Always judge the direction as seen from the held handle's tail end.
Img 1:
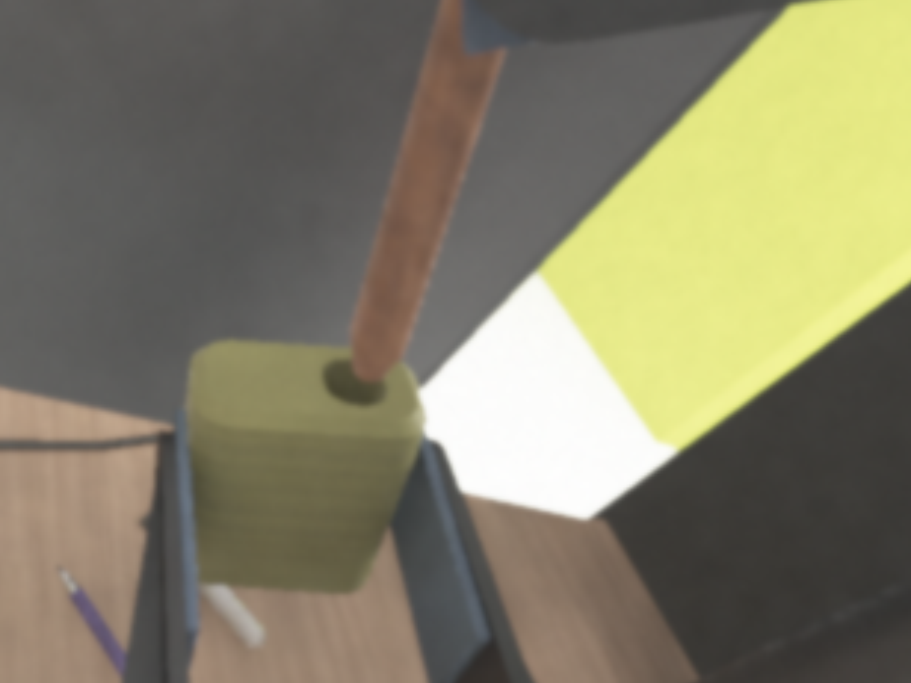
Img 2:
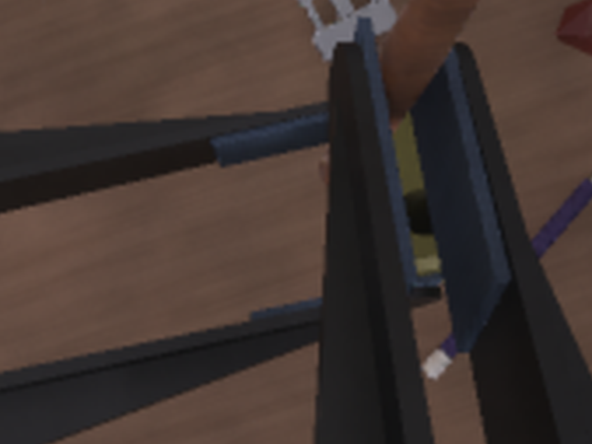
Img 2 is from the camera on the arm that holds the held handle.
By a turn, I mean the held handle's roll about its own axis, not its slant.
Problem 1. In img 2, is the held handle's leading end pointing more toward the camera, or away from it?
Away
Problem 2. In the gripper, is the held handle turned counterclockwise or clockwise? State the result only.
Counterclockwise
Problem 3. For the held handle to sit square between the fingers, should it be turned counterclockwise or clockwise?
Clockwise
